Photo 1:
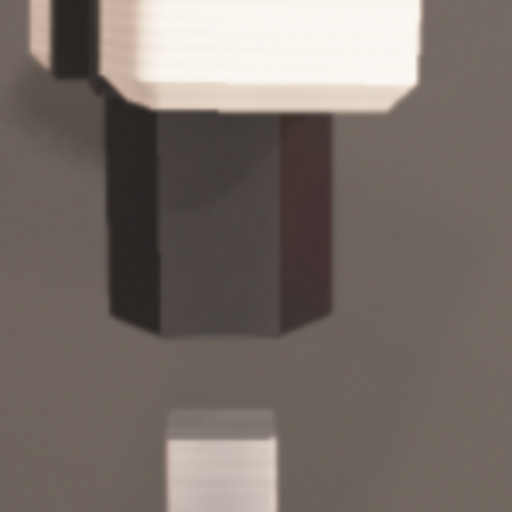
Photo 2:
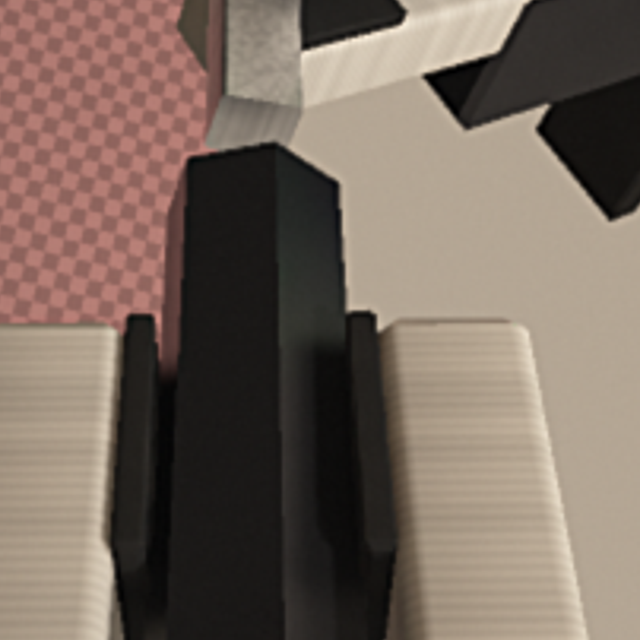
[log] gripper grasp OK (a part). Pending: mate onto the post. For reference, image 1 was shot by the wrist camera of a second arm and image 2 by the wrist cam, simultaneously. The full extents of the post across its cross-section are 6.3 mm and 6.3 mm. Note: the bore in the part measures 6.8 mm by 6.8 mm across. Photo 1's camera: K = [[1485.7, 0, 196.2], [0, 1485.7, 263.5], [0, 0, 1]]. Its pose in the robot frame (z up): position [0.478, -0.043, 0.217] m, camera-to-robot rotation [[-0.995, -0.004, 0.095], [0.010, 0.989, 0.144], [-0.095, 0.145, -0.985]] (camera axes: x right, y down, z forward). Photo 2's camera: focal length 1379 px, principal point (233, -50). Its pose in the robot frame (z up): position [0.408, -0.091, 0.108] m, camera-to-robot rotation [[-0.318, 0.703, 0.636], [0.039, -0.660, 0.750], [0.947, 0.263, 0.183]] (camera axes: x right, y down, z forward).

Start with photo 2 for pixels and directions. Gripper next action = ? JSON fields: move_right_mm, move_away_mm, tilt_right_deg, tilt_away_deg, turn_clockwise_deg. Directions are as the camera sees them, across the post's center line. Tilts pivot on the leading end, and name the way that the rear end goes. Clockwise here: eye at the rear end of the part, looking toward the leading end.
{"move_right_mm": 0.1, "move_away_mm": 0.1, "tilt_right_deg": 0, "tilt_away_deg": 0, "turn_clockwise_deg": 0}
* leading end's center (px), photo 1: (220, 318)
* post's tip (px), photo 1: (221, 424)
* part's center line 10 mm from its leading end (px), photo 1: (218, 146)
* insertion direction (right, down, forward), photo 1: [0.01, 0.98, 0.18]
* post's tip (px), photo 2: (253, 127)
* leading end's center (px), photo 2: (252, 194)
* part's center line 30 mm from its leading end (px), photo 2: (253, 617)
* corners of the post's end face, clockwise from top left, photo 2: (222, 93), (304, 107), (282, 160), (203, 147)
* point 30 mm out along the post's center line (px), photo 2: (254, 509)
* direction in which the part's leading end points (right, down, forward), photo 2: [0.01, -0.67, 0.74]
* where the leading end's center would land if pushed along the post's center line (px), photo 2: (252, 127)
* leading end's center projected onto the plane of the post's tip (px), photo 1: (221, 423)
